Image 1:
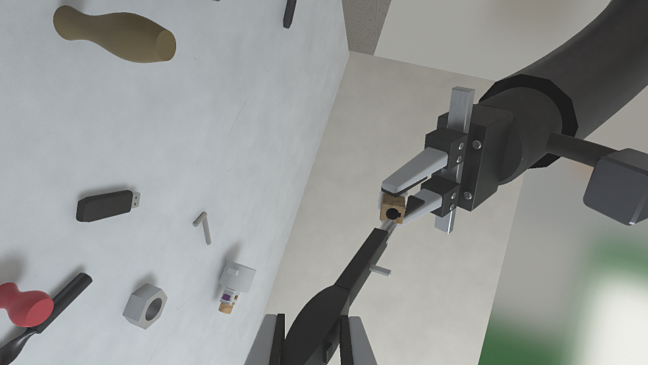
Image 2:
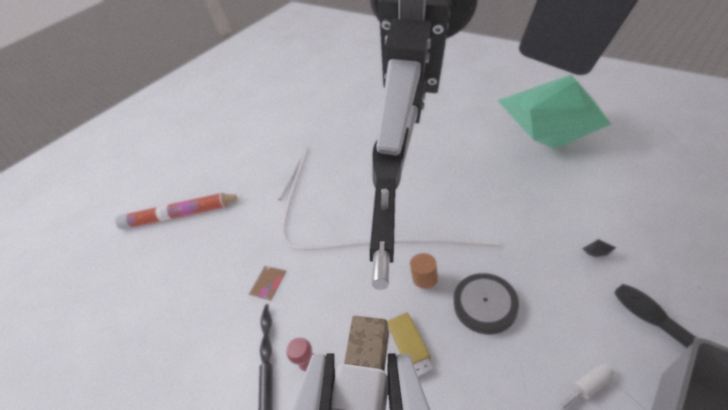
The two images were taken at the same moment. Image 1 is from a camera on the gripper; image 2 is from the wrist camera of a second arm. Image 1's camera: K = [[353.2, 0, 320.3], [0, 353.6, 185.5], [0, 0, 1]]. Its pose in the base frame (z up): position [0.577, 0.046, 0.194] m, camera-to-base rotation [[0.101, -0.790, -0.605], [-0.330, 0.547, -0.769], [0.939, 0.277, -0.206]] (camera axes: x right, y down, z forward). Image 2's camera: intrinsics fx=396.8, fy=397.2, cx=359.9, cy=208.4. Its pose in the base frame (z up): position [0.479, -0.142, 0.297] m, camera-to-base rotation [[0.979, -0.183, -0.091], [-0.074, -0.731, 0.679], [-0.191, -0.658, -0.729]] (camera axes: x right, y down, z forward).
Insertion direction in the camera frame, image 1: [0.19, -0.35, 0.92]
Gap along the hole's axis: 12.4 mm

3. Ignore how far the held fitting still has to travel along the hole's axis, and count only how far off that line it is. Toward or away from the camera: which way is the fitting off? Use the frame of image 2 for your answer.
Away from the camera

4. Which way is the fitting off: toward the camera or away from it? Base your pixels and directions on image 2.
Away from the camera, 1.3 mm.

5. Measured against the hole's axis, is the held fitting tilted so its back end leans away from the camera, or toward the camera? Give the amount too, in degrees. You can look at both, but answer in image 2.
17.3 degrees away
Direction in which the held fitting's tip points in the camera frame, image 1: [0.47, -0.39, 0.79]

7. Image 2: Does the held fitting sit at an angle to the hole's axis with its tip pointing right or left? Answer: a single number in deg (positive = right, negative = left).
3.7

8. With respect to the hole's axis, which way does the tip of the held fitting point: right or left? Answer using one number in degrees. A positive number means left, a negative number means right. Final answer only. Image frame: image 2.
-3.7
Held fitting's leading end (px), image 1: [389, 223]
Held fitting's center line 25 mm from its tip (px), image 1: [369, 253]

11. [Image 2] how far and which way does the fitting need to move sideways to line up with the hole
0.8 mm left

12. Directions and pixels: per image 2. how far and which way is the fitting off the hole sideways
0.8 mm right
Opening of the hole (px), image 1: [392, 213]
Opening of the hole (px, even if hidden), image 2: [371, 323]
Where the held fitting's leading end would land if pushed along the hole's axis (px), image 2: [374, 325]
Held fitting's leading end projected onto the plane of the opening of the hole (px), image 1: [389, 212]
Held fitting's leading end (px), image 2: [379, 284]
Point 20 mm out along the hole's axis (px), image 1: [392, 233]
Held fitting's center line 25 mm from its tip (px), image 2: [383, 228]

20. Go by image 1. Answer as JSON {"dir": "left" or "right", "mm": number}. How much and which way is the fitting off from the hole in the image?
{"dir": "left", "mm": 1.3}

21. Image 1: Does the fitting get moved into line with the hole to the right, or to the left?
right

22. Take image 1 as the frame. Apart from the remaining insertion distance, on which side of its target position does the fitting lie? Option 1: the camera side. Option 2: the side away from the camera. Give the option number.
1

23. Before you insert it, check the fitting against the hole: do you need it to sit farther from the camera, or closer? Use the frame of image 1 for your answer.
Farther
